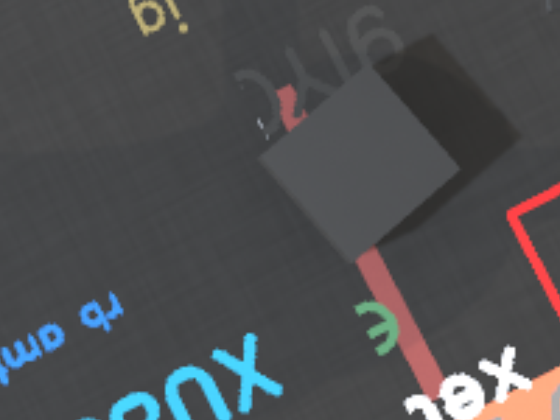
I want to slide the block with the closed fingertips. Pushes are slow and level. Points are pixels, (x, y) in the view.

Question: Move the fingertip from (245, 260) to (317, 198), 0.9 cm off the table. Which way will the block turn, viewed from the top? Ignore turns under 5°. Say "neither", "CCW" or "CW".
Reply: neither
